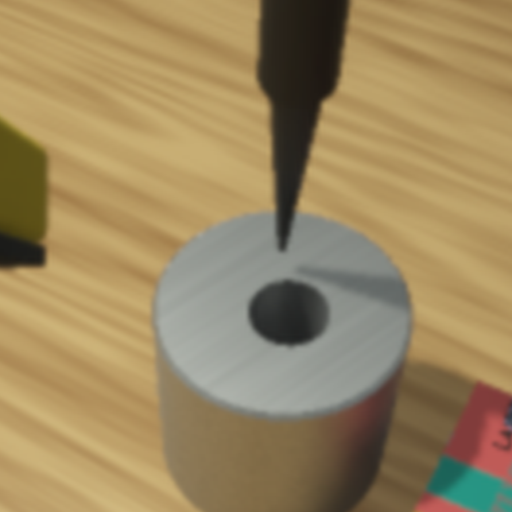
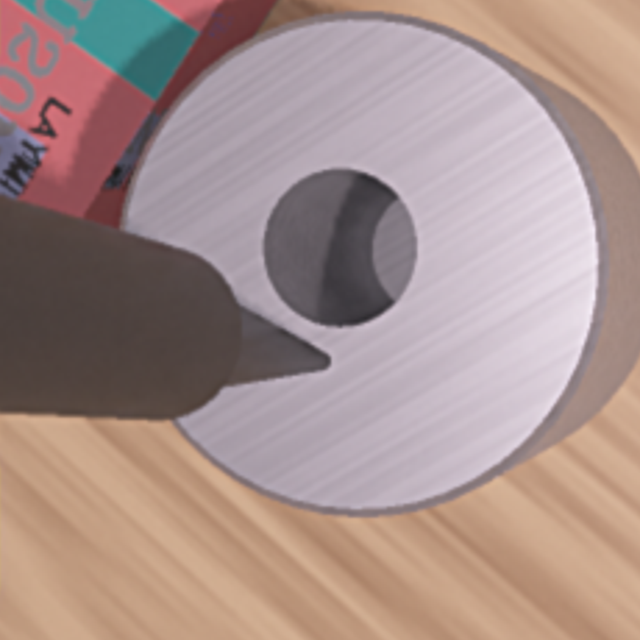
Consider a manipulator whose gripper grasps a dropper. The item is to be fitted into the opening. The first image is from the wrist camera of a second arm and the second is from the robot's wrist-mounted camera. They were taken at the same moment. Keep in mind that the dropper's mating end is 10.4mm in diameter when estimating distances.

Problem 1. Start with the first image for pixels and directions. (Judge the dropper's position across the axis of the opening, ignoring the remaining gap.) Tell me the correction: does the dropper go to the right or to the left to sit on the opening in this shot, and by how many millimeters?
To the right, 2.5 millimeters
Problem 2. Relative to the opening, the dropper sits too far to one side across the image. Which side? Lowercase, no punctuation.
left
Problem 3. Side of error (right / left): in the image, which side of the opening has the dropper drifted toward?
Left
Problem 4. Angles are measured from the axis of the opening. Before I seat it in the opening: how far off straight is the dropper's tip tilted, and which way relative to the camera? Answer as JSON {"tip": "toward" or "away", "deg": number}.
{"tip": "away", "deg": 5}
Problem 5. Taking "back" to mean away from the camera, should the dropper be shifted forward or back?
forward
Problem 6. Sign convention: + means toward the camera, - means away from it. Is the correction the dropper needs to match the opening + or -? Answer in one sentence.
The correction is +.
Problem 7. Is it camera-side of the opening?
No.
